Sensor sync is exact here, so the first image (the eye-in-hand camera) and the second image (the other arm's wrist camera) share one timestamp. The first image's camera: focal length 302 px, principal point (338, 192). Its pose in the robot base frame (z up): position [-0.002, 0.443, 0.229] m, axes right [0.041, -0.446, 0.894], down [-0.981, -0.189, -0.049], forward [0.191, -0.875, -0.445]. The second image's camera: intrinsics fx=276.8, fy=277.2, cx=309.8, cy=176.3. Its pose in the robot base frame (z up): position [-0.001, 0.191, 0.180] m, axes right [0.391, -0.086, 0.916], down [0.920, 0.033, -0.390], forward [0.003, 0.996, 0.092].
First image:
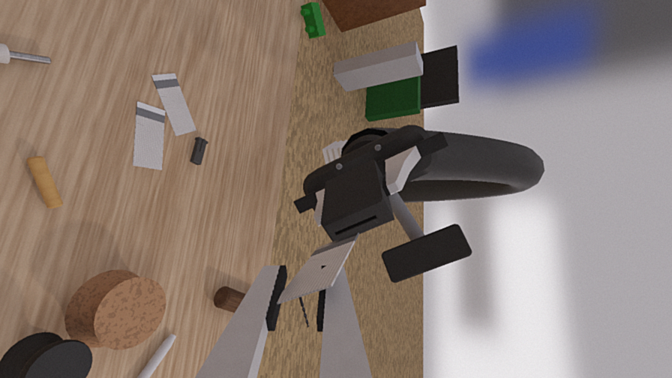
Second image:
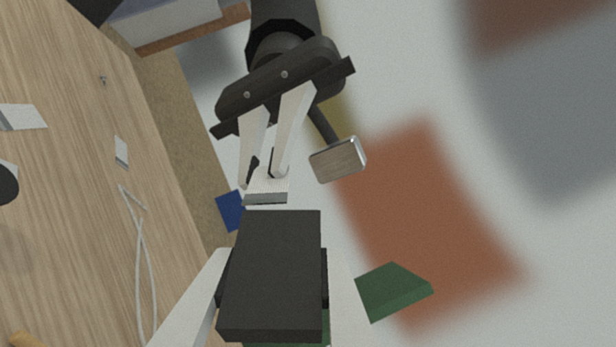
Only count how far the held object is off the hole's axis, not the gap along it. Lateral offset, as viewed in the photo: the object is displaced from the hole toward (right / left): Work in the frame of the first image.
Left

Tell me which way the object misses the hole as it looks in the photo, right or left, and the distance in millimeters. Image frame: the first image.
Left, 8 millimeters

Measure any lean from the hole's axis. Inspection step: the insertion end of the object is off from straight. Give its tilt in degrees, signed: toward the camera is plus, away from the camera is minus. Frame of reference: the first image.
-17°

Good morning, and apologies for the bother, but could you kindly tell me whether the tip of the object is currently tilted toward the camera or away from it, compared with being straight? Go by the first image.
Away

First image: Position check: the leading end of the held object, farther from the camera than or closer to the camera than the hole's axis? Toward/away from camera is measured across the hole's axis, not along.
Farther

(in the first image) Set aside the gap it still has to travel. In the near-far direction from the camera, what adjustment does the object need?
Move it nearer the camera.

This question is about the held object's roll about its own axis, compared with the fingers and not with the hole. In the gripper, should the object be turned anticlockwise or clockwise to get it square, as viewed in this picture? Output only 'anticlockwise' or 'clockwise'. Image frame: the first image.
clockwise

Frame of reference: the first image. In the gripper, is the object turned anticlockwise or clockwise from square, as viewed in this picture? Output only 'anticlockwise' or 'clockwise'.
anticlockwise

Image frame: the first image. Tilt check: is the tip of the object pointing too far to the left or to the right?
right

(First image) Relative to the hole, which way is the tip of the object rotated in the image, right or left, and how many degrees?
Right, 12 degrees
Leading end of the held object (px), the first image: (338, 240)
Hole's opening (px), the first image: (355, 225)
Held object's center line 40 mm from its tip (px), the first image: (308, 284)
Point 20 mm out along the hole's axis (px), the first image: (356, 253)
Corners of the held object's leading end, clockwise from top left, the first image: (317, 247), (358, 232), (359, 234), (318, 249)
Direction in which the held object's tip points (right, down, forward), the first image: [0.23, -0.20, 0.95]
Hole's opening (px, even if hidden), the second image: (279, 216)
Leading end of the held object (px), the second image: (264, 203)
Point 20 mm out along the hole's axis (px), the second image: (283, 183)
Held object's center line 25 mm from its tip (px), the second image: (269, 181)
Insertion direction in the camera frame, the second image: [-0.01, 0.70, -0.71]
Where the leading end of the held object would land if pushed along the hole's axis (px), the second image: (261, 219)
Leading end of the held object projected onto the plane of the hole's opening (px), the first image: (338, 229)
